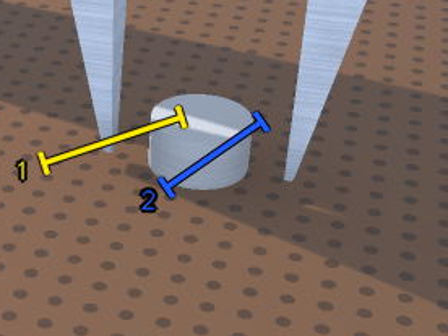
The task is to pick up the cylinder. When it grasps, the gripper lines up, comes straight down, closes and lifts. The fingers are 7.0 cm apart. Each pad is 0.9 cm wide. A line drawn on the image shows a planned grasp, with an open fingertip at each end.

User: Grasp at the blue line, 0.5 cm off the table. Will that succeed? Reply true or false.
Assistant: true
